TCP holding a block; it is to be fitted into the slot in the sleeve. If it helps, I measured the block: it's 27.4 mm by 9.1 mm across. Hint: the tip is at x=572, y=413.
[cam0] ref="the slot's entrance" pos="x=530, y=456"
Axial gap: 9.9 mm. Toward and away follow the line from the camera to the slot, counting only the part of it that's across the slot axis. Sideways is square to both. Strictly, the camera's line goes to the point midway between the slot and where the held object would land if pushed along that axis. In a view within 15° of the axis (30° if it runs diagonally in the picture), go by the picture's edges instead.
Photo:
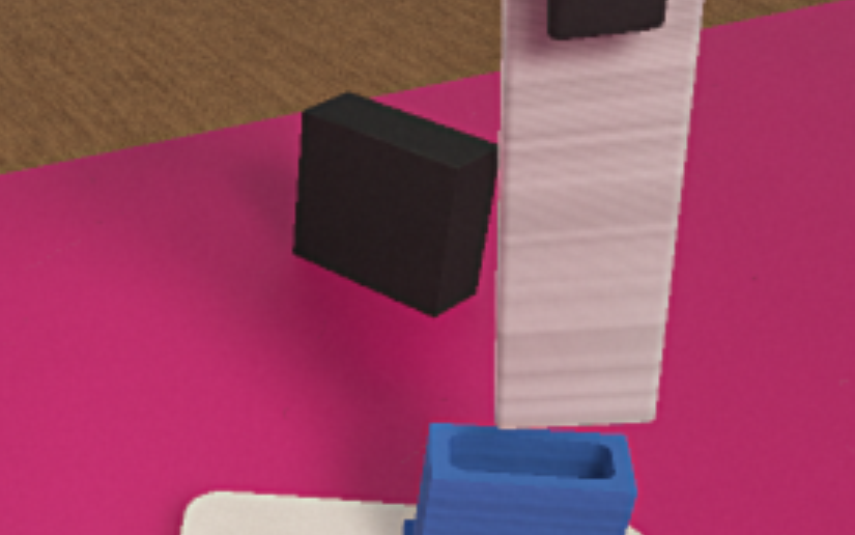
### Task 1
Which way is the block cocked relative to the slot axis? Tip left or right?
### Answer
right

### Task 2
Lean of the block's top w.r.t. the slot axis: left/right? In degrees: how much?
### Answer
left, 8°

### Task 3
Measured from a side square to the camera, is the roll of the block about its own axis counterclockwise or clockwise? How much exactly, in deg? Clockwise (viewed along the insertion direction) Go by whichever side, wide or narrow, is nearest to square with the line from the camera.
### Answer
counterclockwise, 7°

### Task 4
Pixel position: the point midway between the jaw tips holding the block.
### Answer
x=597, y=11

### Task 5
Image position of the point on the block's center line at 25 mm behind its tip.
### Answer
x=580, y=290

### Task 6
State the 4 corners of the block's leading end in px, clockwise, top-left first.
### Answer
x=496, y=404, x=646, y=396, x=652, y=422, x=498, y=430

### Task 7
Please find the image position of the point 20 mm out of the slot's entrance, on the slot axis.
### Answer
x=551, y=364

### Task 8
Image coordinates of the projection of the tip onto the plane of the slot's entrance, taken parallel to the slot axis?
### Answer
x=561, y=457
